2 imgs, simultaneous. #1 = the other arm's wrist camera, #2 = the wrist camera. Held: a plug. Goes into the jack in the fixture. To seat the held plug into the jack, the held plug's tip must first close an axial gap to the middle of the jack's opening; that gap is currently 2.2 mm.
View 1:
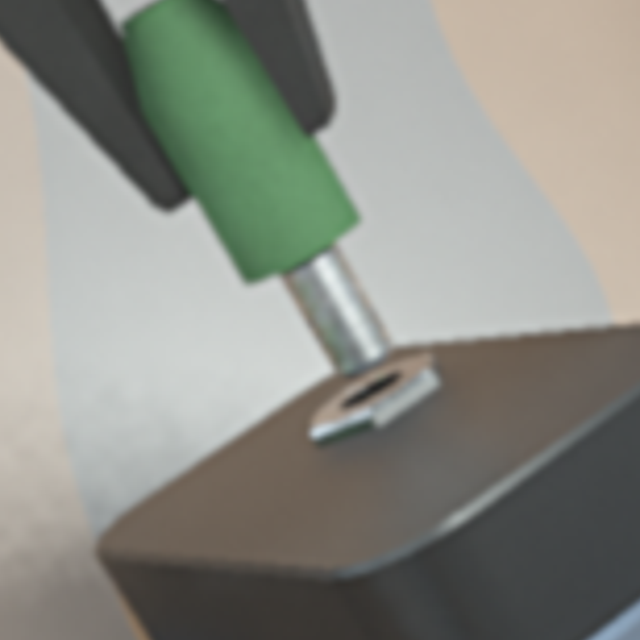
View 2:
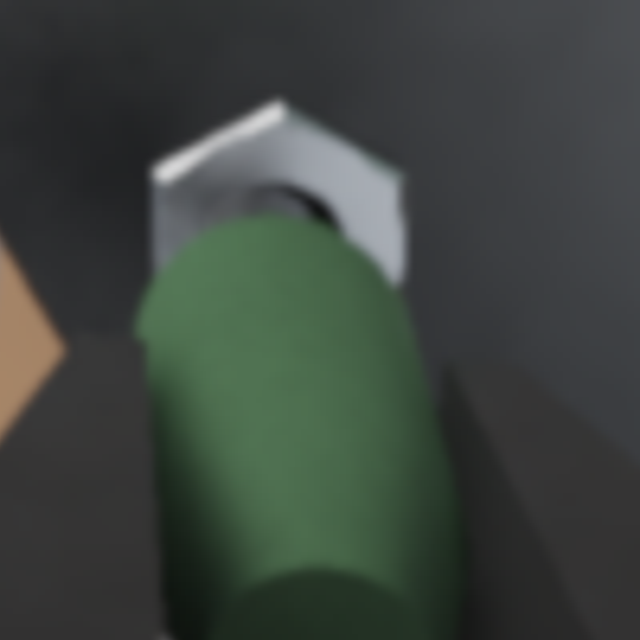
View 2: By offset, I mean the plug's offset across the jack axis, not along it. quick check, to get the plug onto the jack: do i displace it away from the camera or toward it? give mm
away from the camera, 1.4 mm
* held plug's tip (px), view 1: [368, 365]
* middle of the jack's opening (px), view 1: [370, 391]
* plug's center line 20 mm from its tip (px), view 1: [247, 153]
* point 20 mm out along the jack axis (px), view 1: [250, 182]
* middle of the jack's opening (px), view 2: [279, 246]
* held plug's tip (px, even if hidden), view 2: [258, 238]
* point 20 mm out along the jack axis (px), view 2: [314, 460]
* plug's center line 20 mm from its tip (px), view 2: [289, 456]
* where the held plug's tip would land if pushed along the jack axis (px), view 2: [255, 219]
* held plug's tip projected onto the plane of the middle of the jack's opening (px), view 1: [381, 388]
